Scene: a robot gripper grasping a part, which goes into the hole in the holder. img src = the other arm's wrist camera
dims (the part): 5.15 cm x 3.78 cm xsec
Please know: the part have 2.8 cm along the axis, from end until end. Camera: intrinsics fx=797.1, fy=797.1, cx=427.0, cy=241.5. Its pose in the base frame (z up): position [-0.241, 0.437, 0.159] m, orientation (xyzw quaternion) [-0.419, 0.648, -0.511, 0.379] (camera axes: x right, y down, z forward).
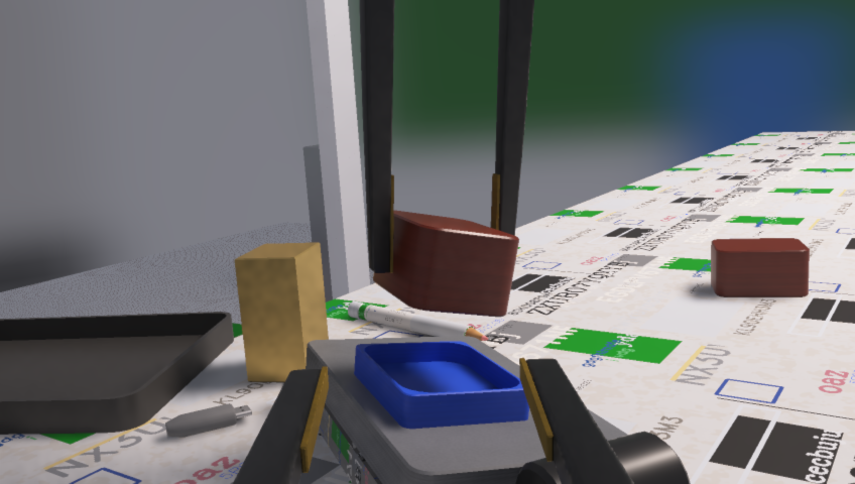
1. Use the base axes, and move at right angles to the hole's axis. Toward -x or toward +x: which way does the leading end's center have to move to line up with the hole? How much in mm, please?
-x, 7.8 mm
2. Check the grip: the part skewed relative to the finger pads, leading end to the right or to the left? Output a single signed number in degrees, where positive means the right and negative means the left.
-8.5
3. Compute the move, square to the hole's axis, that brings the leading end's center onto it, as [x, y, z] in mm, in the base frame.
[-7.8, 0.4, 0.1]
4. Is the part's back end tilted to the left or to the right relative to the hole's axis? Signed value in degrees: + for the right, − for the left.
+4.8
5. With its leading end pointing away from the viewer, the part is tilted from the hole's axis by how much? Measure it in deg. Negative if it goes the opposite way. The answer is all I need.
-1.9
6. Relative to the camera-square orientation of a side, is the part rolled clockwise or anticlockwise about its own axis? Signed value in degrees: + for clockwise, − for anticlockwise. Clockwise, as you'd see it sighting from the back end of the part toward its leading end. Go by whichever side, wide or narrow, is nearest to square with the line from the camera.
-23.2
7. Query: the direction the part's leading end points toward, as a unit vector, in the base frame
[0.00, 0.24, -0.97]
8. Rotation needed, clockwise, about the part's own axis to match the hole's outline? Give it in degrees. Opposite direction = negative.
-0.6
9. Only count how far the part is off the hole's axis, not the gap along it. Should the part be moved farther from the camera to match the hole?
No
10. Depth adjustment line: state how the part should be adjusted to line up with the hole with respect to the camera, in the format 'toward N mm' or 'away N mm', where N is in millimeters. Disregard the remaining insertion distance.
toward 7.3 mm
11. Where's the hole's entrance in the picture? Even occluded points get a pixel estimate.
(438, 364)
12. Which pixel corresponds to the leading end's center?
(436, 297)
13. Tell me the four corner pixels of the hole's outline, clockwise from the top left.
(357, 344), (461, 341), (530, 387), (408, 394)
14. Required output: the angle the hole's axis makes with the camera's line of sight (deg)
73.4°
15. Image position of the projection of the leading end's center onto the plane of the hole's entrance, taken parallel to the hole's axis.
(431, 358)
